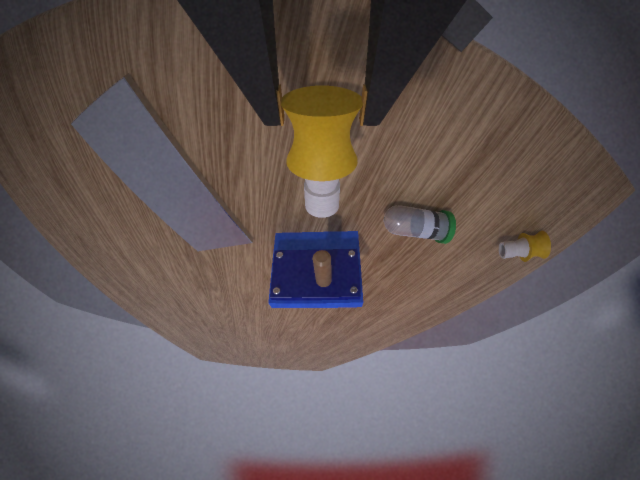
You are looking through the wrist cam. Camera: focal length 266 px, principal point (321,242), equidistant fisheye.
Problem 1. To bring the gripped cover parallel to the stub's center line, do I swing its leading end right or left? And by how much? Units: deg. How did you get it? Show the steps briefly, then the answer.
Leading end at (322,205)
50 mm back along its center line: (321,125)
If it were straight, that would be at (317,129)
The difference has a component of 5.3 px right
At about 2.35 px/mm, that's 5.3 / 2.35 = 2.3 mm
Its back end leans asin(2.3 / 50) = 3° that way, so its leading end points left
Final answer: 3° right

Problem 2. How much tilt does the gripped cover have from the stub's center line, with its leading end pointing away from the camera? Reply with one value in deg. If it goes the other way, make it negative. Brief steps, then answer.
If it were straight, the gripped cover would be seen about 40° from end-on
It's seen about 45° from end-on
Its back end leans 45 - 40 = 5° away from the camera, so its leading end points toward the camera
Final answer: -5

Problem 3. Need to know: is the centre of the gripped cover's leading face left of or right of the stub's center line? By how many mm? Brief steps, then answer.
Leading end at (322,205), stub at (321,256)
Gap along the axis ≈ 46.6 mm
Pushed straight on, it lands at (324,248)
Its miss has a component of 3.7 px right
Scale that way ≈ 1.44 px/mm
Offset = 3.7 / 1.44 = 2.6 mm
Final answer: 2.6 mm right

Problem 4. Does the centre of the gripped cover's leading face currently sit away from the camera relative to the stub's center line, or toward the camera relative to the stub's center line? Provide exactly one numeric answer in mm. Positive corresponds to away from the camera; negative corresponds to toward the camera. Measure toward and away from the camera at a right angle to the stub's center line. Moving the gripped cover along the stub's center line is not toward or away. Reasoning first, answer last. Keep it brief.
Leading end at (322,205), stub at (321,256)
Gap along the axis ≈ 46.6 mm
Pushed straight on, it lands at (324,248)
Its miss has a component of 8.0 px away from the camera
Scale that way ≈ 1.24 px/mm
Offset = 8.0 / 1.24 = 6.5 mm
Final answer: 6.5
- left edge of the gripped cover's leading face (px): (305,206)
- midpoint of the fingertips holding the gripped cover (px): (321,121)
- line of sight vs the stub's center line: 29°
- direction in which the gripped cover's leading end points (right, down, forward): [0.00, 0.59, 0.80]
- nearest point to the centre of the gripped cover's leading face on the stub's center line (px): (318,214)
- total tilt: 5°
